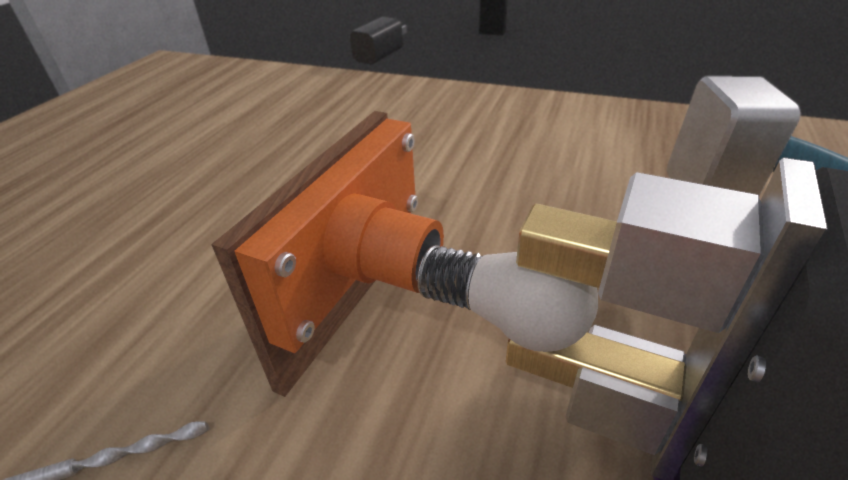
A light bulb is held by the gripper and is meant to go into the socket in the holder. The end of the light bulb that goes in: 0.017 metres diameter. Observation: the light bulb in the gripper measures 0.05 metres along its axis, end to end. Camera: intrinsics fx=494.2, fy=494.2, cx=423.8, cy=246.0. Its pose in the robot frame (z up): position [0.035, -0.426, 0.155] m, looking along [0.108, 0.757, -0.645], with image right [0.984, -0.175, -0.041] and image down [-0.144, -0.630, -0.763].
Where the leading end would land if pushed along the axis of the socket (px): (420, 268)
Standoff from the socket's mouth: 3 mm
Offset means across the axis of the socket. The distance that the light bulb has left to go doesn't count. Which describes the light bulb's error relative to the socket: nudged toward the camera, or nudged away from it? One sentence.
It's nudged toward the camera.
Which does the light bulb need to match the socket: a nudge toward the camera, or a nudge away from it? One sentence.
It needs a nudge away from the camera.
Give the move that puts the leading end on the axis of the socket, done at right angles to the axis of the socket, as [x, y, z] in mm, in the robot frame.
[3.3, 4.6, 0.1]
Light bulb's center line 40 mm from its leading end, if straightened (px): (560, 309)
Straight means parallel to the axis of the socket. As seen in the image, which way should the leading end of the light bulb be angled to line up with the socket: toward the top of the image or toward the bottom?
top
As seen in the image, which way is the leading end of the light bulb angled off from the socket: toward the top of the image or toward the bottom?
bottom
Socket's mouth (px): (428, 256)
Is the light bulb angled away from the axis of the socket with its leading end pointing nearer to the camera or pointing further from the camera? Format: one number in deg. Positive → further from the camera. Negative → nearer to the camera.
6.4
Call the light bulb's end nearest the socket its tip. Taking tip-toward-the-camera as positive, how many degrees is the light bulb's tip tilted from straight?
-6.4 degrees
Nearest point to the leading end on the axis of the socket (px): (437, 259)
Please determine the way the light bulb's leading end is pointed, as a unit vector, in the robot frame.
[-0.78, 0.61, -0.11]
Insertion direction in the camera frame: [-0.90, -0.25, 0.35]
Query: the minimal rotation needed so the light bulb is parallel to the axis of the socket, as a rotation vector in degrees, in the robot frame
[4, 5, 2]
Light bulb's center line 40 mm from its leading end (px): (559, 302)
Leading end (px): (429, 271)
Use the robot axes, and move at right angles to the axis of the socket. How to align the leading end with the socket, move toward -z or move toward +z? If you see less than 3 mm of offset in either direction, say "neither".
neither
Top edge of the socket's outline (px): (436, 229)
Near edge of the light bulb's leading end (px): (418, 268)
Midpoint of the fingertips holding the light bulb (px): (518, 291)
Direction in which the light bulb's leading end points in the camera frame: [-0.87, -0.19, 0.45]
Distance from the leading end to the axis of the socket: 6 mm
